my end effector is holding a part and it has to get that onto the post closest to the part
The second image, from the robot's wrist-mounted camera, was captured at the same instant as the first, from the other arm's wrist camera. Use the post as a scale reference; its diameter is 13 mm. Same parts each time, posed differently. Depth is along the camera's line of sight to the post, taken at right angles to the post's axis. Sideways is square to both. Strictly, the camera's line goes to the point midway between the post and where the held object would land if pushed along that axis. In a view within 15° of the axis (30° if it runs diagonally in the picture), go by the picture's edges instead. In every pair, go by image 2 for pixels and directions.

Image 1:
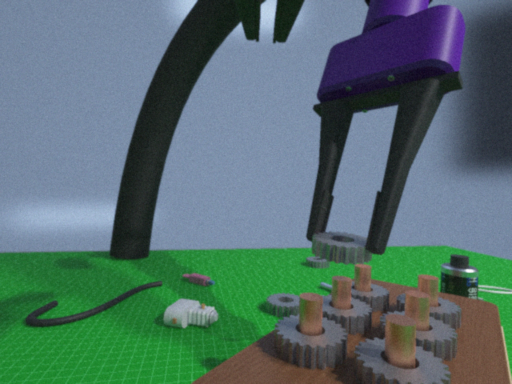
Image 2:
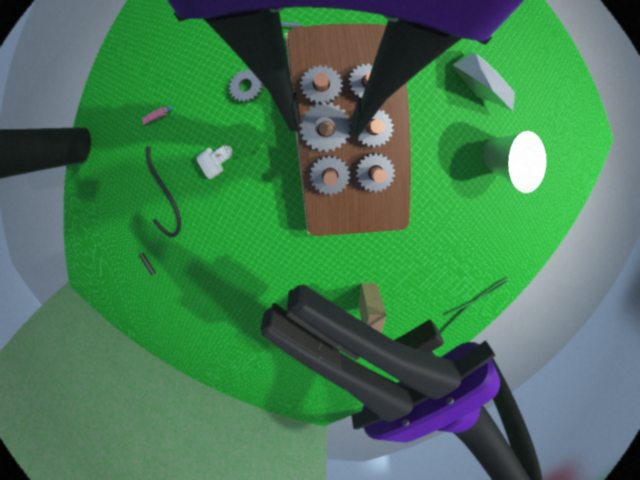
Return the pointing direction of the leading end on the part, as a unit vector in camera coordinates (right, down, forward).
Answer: [-0.06, -0.50, 0.86]

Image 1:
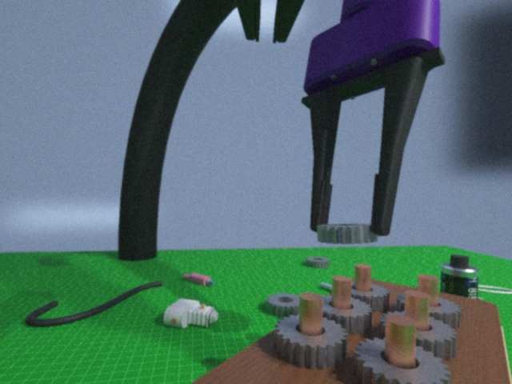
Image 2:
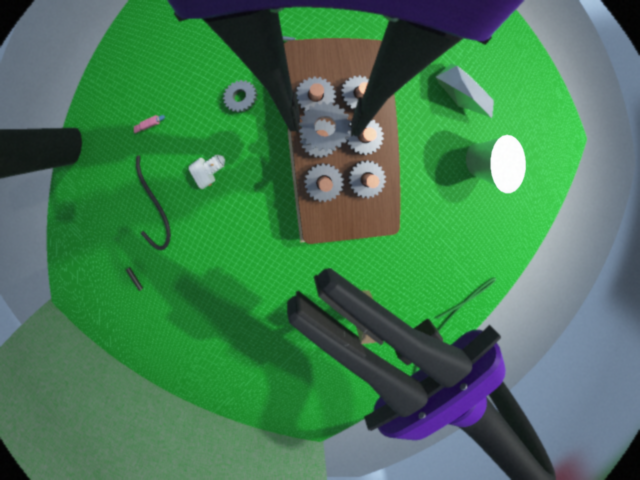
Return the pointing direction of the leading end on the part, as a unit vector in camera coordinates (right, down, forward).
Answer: [0.02, -0.36, 0.93]

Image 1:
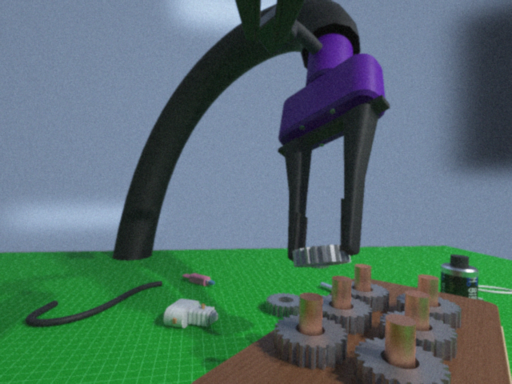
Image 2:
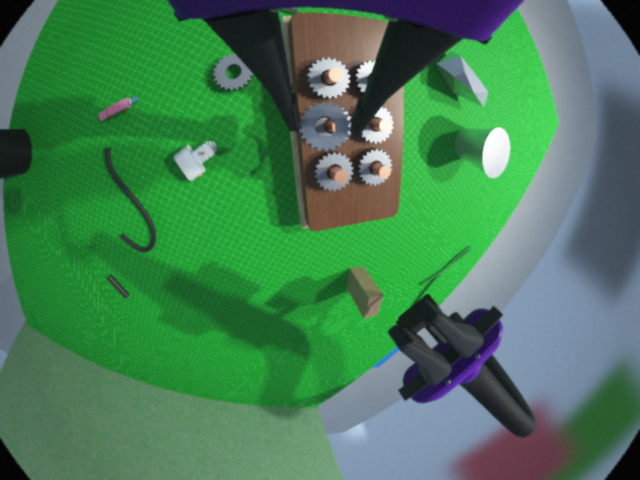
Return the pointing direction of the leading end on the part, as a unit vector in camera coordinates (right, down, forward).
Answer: [0.02, -0.36, 0.93]

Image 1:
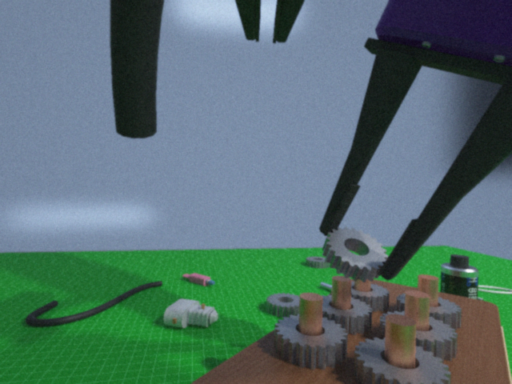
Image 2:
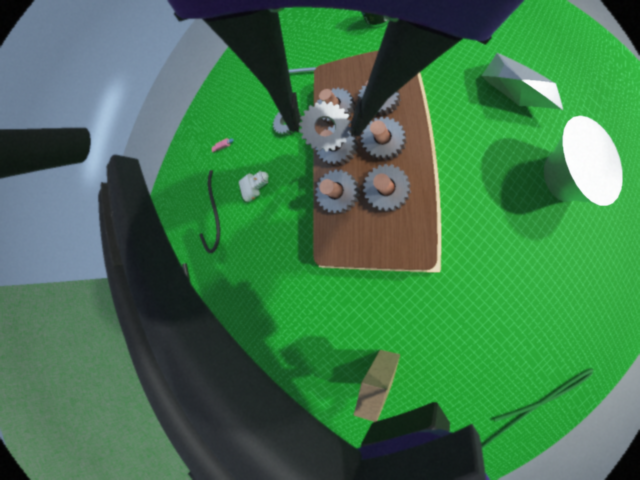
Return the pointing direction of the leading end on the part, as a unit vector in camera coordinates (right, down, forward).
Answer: [0.02, -0.36, 0.93]
